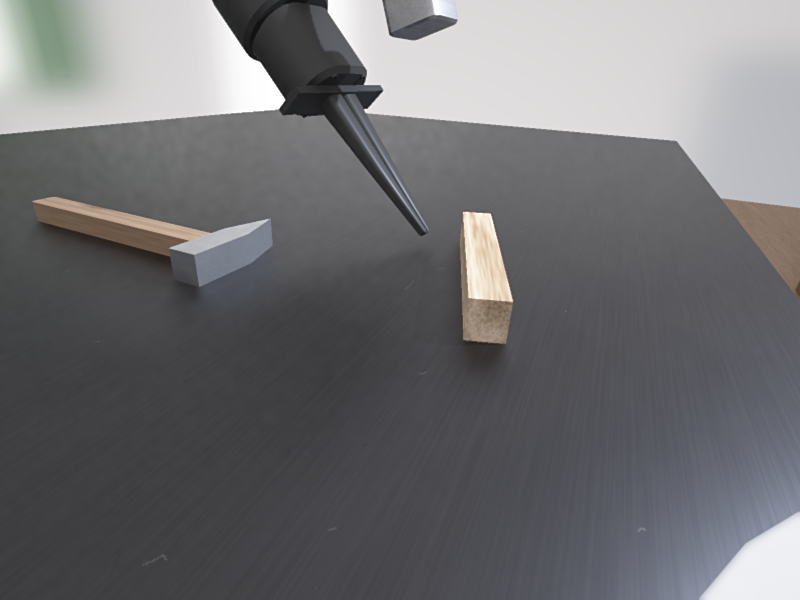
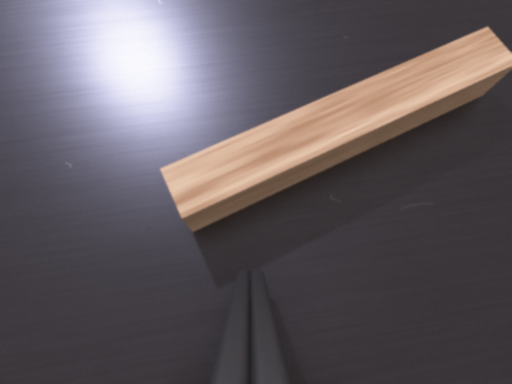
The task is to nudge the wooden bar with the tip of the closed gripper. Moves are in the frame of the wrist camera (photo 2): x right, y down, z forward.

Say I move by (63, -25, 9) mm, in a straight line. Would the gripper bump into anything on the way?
No

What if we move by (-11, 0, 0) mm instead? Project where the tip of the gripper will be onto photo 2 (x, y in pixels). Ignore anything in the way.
(221, 274)
